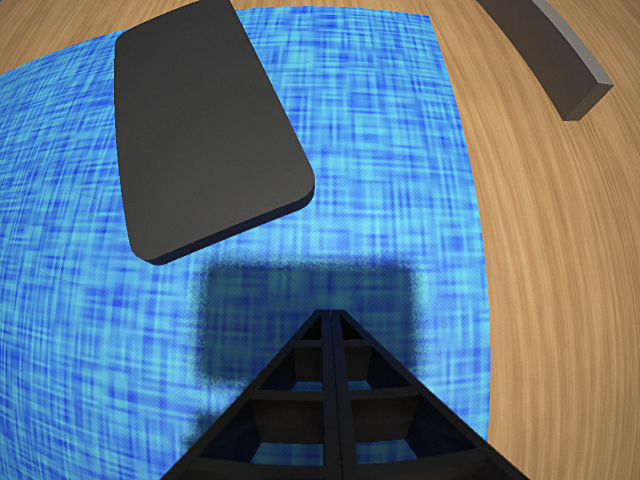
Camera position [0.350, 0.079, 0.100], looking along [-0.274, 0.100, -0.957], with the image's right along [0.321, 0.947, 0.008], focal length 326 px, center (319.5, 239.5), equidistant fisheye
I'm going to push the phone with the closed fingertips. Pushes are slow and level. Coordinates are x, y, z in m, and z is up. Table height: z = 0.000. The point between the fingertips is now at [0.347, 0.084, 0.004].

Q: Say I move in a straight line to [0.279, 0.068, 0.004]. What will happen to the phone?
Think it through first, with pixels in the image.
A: The push goes from [329, 321] to [223, 147].
In the image, it goes mostly up.
The center of mass is at [186, 90].
The push's line passes through the center of mass.
Pushing up, through the center of mass, slides it with almost no turn.
Answer: It slides along with almost no turn.

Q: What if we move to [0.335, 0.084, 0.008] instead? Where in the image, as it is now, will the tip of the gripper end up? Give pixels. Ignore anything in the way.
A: [316, 281]
